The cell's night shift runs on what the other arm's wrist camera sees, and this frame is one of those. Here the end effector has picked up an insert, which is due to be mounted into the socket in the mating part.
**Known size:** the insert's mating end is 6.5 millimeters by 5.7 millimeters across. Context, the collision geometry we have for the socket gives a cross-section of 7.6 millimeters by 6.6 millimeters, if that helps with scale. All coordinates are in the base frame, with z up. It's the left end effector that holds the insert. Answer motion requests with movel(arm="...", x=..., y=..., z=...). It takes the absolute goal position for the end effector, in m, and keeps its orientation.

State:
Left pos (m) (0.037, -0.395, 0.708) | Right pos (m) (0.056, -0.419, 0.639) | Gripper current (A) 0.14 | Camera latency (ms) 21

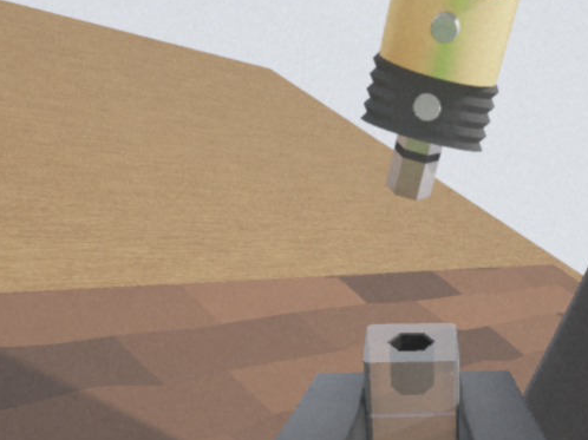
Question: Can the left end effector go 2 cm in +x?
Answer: movel(arm="left", x=0.057, y=-0.395, z=0.708)
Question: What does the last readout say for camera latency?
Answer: 21 ms
